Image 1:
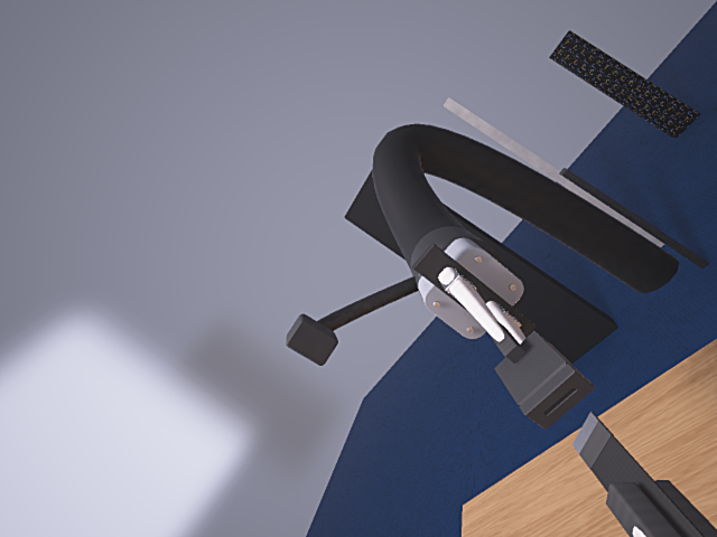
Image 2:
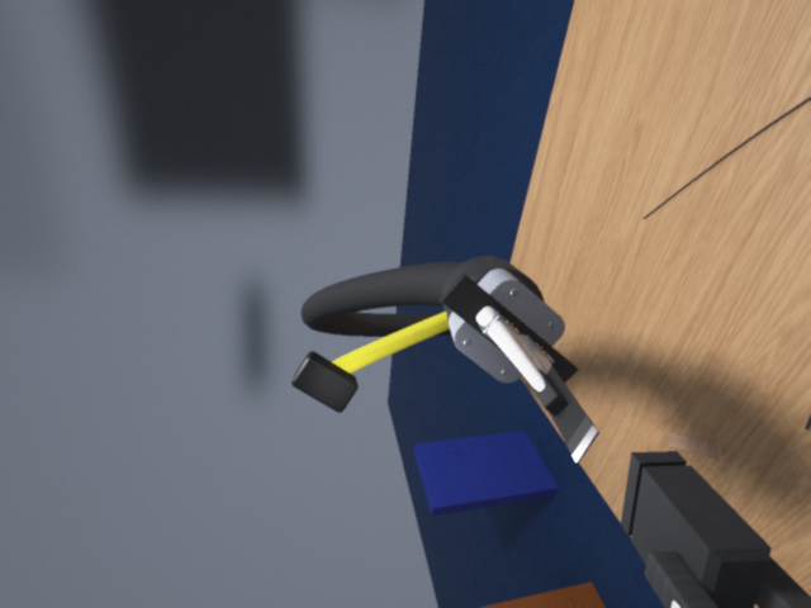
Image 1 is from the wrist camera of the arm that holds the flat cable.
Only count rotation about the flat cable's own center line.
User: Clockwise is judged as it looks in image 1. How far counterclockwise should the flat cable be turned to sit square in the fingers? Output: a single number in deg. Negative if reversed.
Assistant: 17

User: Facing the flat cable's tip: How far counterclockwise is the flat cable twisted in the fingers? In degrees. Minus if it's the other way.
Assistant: 17
